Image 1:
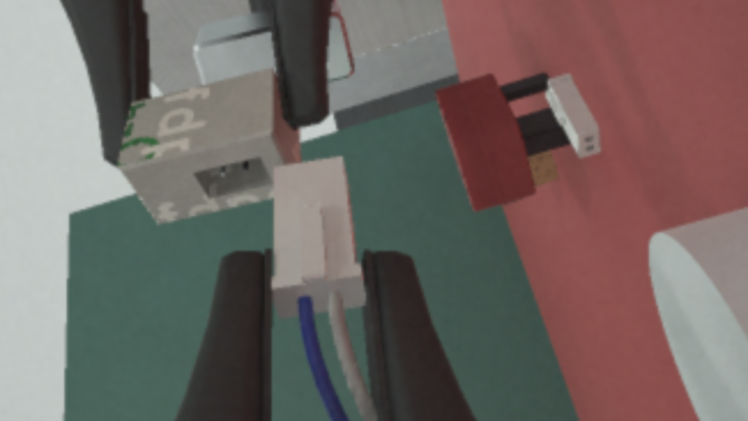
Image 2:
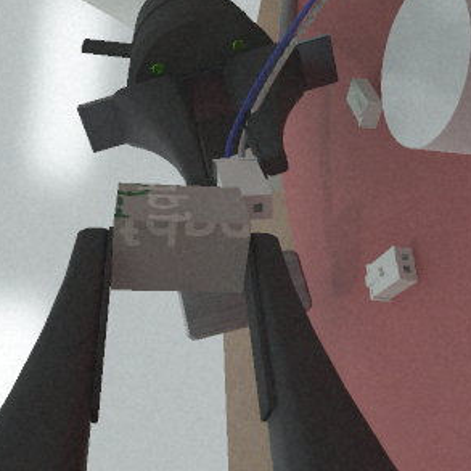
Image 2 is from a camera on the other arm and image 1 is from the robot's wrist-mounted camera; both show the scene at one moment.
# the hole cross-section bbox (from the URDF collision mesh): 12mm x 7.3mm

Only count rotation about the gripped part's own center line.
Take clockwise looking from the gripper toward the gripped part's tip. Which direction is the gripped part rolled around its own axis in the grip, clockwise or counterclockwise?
Counterclockwise

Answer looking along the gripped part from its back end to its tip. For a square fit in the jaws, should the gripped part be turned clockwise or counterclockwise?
Clockwise
